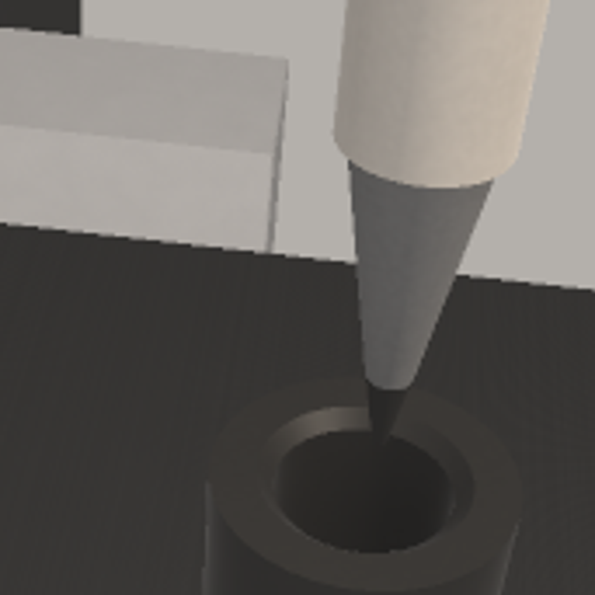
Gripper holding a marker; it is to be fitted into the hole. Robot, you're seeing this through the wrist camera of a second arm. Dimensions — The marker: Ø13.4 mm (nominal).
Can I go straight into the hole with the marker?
Yes. It's lined up and straight, so push it straight in.
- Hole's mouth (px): (365,475)
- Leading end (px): (379,440)
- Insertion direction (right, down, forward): [-0.05, 0.75, 0.66]
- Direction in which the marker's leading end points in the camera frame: [-0.05, 0.74, 0.67]
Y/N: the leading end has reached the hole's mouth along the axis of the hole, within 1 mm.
No
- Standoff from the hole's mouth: 3.6 mm
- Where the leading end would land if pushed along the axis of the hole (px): (374,470)
